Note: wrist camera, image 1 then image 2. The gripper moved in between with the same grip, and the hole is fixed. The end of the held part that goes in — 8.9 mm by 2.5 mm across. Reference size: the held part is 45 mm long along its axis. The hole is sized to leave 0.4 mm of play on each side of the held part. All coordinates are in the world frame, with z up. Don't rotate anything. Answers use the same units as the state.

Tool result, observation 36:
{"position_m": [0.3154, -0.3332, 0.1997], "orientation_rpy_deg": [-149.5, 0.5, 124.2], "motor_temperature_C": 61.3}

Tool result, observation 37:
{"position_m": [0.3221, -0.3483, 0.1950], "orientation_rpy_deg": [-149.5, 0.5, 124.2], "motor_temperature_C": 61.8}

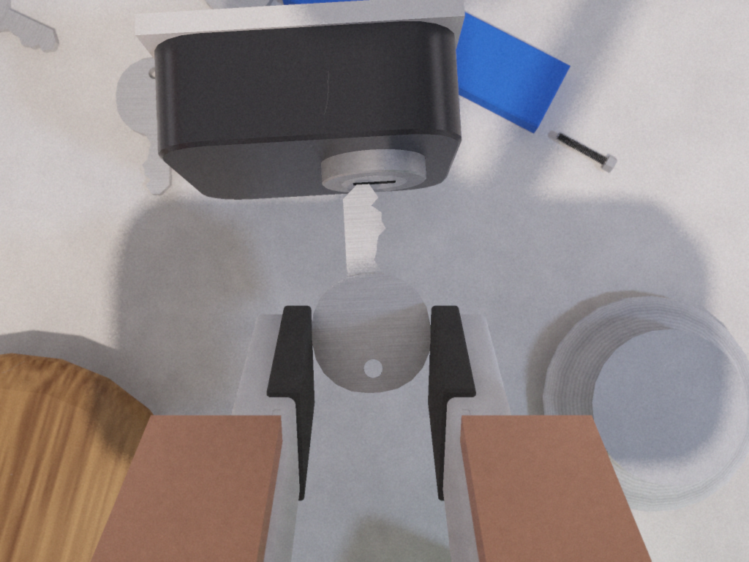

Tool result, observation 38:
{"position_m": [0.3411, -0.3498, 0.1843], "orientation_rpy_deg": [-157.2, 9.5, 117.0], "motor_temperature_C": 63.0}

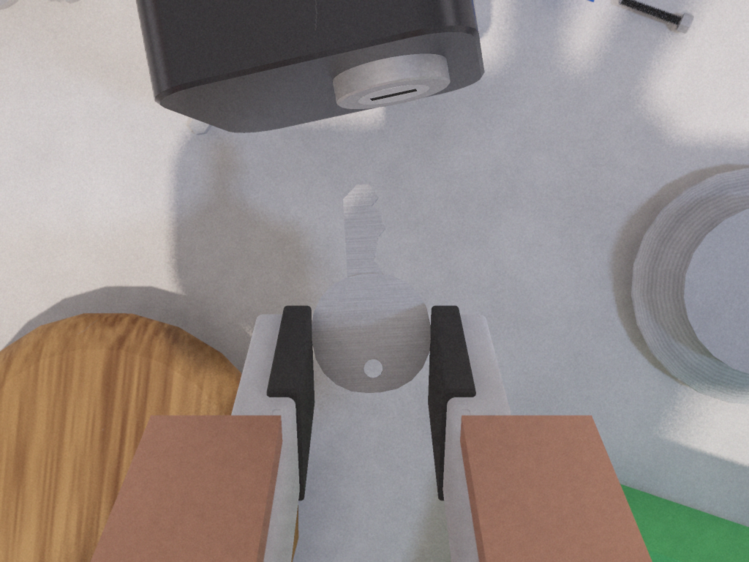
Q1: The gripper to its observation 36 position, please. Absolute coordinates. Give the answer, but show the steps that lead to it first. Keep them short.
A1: Now at [0.3411, -0.3498, 0.1843]
Move by [-0.0257, 0.0166, 0.0154]
x: 0.3411 - 0.0257 = 0.3154
y: -0.3498 + 0.0166 = -0.3332
z: 0.1843 + 0.0154 = 0.1997
Answer: [0.3154, -0.3332, 0.1997]
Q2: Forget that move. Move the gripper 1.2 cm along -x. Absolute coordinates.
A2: [0.3291, -0.3498, 0.1843]
